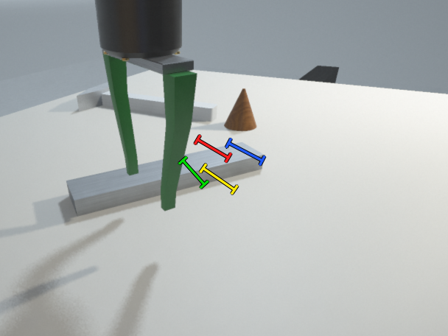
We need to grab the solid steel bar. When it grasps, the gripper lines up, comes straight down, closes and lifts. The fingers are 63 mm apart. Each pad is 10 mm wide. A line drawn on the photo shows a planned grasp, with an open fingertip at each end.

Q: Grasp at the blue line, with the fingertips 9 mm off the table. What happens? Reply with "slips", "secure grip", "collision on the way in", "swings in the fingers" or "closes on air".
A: collision on the way in
